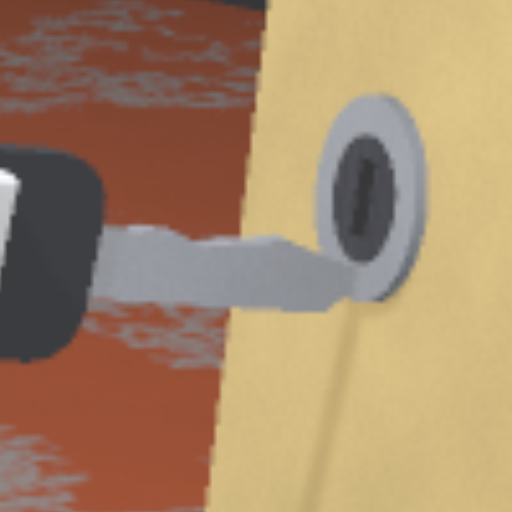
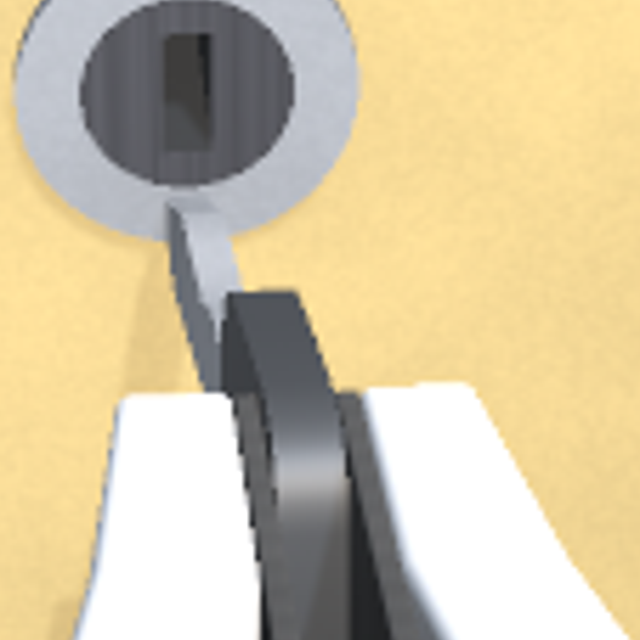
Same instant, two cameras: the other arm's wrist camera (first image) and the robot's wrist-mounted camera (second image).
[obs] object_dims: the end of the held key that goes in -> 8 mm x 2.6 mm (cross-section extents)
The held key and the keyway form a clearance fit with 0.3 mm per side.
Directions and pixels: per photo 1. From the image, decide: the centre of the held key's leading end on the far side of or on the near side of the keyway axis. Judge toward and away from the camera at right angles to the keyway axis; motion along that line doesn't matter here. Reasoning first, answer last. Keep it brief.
Photo 1: tip at (348, 276), keyway at (363, 199)
Photo 2: tip at (185, 211), keyway at (187, 93)
Let g be the gap along the axis, d the offset away from photo 1's camera, and s the offset downward in photo 1
s ≈ 8.4 mm
In photo 1 it looks 1.4 mm out along the axis: 0.88 g + 0.48 d - 0.01 s = 1.4
In photo 2 it looks -1.1 mm across the axis (right is positive): -0.99 d + 0.14 s = -1.1
Solving: g = 0.4 mm, d = 2.3 mm
So: Far side
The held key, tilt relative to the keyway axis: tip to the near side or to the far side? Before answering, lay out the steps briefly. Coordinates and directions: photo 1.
Tip at (348, 276)
30 mm back along its center line: (113, 261)
If it were straight, that would be at (101, 286)
The difference has a component of 10.0 px to the near side
At about 3.81 px/mm, that's 10.0 / 3.81 = 2.6 mm
Its rear end leans asin(2.6 / 30) = 5° that way, so its tip points to the far side
So: Far side
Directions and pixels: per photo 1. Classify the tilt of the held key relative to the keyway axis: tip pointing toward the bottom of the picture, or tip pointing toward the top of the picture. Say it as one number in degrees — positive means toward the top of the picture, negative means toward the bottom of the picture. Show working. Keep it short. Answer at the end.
Tip at (348, 276)
30 mm back along its center line: (113, 261)
If it were straight, that would be at (101, 286)
The difference has a component of 25.2 px toward the top of the picture
At about 9.37 px/mm, that's 25.2 / 9.37 = 2.7 mm
Its rear end leans asin(2.7 / 30) = 5° that way, so its tip points toward the bottom of the picture
So: -5
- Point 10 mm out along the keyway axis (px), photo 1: (281, 202)
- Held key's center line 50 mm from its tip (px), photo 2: (298, 574)
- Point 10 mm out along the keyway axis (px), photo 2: (196, 166)
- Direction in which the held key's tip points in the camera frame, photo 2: [-0.09, -0.41, 0.91]
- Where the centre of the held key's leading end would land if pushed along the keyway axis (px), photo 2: (185, 209)
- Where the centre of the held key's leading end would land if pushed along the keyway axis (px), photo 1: (351, 276)
